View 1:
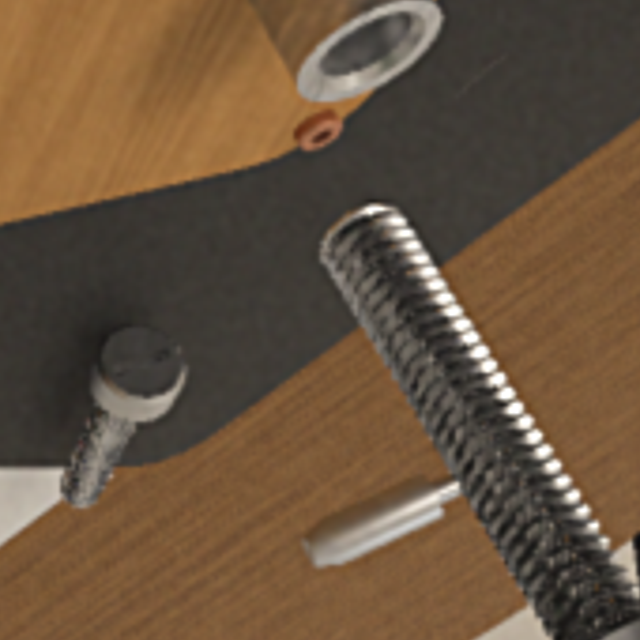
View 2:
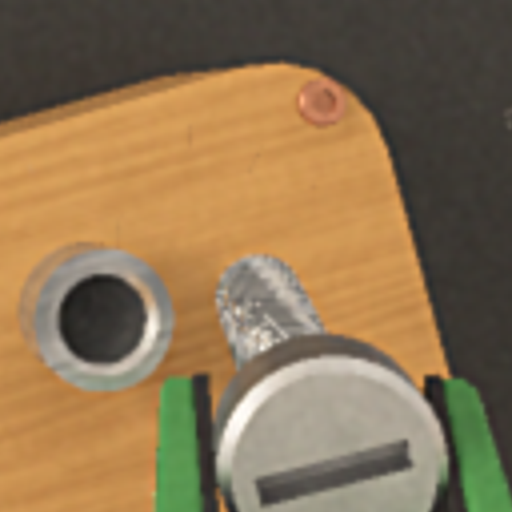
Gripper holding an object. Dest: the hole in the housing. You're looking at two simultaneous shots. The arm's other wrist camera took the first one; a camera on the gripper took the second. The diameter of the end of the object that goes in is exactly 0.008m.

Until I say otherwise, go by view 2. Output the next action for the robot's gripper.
Swing the object's tail end 9 degrees right and 8 degrees up in the image, pivoting on its leading end. Shift the object 12.4 mm left and 3.0 mm down in the image. Then slide it straight in.
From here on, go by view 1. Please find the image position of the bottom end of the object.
(359, 233)
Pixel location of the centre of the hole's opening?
(369, 52)
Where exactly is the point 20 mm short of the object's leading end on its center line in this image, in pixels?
(469, 411)
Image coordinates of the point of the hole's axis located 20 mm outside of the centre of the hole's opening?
(485, 251)
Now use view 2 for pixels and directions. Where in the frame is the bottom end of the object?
(258, 295)
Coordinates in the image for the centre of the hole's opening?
(104, 320)
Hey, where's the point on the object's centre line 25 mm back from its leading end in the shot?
(289, 367)
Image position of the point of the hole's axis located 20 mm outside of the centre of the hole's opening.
(146, 342)
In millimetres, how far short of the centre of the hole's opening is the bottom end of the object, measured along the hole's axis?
9.8 mm
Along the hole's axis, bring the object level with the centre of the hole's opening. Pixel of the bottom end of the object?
(232, 287)
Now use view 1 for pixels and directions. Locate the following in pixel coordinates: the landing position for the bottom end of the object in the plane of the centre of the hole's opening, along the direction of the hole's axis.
(308, 142)
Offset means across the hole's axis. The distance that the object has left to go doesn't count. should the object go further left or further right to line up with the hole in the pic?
further right
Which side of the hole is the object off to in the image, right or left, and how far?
Left, 8.3 mm
